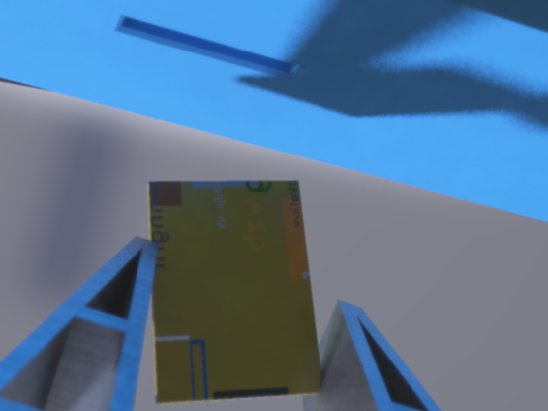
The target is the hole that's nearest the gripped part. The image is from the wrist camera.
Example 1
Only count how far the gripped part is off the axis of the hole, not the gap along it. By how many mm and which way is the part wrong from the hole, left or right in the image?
6 mm right
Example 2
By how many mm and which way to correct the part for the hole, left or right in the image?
6 mm left
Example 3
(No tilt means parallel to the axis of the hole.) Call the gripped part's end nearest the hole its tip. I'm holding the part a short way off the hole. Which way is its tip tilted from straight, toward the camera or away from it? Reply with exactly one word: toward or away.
away
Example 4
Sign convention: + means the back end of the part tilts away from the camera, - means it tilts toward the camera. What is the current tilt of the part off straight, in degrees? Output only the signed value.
-2
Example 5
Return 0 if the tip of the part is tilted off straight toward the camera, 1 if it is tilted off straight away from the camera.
1
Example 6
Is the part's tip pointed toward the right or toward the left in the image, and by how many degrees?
Toward the left, 13°
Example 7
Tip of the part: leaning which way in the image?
Left
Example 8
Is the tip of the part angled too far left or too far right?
Too far left
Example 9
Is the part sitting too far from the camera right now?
Yes
